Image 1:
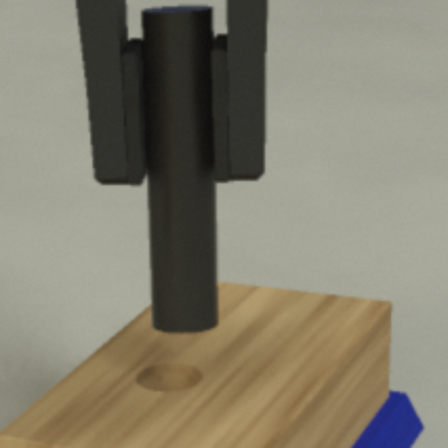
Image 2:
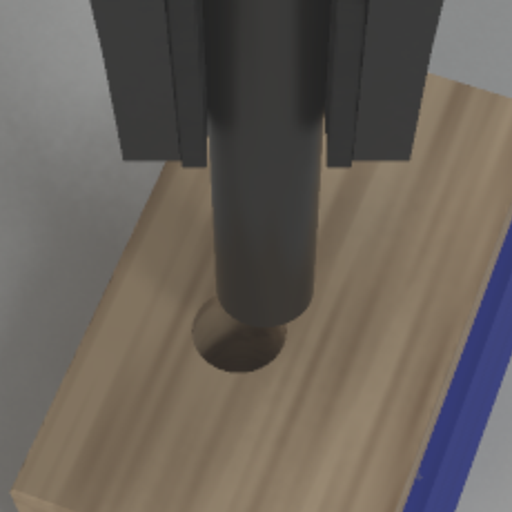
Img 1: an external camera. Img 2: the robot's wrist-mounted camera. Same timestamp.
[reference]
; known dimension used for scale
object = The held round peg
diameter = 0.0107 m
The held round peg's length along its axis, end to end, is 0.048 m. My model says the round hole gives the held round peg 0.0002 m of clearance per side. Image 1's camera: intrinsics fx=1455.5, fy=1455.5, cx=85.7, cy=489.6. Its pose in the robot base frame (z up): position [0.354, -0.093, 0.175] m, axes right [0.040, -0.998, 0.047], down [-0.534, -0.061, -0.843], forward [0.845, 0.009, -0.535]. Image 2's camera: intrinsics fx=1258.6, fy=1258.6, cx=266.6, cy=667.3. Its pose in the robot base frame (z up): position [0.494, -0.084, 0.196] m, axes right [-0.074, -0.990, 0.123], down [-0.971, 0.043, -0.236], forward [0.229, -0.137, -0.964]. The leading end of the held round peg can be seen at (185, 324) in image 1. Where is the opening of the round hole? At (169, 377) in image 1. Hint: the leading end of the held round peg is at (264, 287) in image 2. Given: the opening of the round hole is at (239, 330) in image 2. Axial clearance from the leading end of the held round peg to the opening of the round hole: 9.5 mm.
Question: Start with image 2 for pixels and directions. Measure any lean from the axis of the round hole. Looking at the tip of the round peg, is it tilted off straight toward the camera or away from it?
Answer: Toward
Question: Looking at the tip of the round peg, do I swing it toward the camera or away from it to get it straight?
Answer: Away
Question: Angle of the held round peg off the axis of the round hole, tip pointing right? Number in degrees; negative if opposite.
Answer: 0
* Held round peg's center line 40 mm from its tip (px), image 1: (178, 66)
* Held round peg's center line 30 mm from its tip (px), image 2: (266, 58)
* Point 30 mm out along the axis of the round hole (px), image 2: (232, 158)
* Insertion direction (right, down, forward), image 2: [0.00, 0.28, 0.96]
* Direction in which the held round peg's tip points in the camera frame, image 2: [-0.01, 0.39, 0.92]
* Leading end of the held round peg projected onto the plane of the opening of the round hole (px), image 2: (265, 334)
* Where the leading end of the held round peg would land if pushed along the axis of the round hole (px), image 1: (187, 378)
